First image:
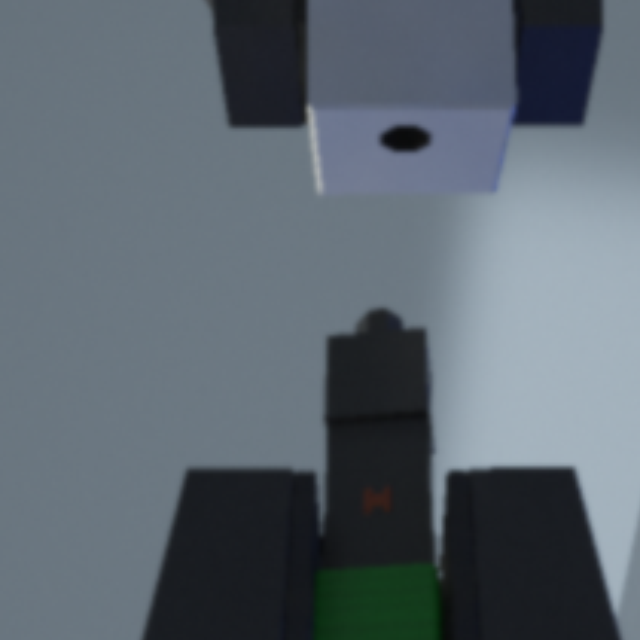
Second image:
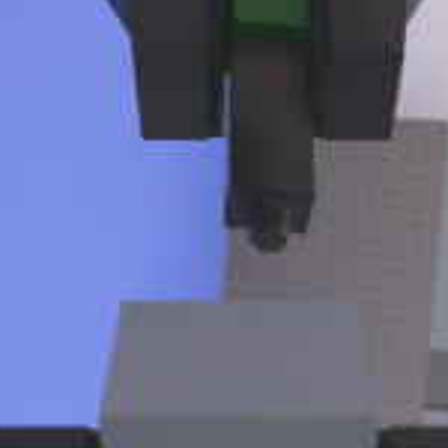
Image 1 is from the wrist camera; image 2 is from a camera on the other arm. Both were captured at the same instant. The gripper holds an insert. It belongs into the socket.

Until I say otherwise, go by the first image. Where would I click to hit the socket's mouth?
(405, 139)
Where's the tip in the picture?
(380, 321)
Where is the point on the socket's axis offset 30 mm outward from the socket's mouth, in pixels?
(409, 381)
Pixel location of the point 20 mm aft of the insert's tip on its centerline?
(380, 464)
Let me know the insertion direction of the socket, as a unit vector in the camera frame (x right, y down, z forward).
[-0.01, -0.97, 0.23]
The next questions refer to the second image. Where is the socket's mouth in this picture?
(244, 356)
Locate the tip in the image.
(269, 241)
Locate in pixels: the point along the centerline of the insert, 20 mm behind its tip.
(268, 127)
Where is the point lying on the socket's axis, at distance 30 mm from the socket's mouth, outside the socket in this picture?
(243, 238)
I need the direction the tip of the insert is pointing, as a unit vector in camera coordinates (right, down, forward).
[0.00, 0.85, -0.53]
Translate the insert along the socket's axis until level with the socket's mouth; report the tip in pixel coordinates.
(275, 336)
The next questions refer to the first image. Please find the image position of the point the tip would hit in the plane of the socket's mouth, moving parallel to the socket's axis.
(378, 128)
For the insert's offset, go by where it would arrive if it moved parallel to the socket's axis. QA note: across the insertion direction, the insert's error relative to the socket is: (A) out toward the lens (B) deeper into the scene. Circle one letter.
A
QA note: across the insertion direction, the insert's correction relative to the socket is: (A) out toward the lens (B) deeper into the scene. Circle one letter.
B
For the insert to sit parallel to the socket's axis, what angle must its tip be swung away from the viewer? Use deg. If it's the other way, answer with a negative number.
-24
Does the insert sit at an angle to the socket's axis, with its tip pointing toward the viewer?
No
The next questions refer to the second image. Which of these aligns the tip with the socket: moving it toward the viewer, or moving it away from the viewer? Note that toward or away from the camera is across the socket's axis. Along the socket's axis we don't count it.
Away
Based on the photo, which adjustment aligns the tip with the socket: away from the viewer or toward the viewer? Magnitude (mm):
2.3 mm away
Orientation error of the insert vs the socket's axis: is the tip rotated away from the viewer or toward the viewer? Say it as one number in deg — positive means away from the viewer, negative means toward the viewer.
24
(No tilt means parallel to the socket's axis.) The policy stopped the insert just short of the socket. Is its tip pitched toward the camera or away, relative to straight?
Its tip is pitched away from the camera.
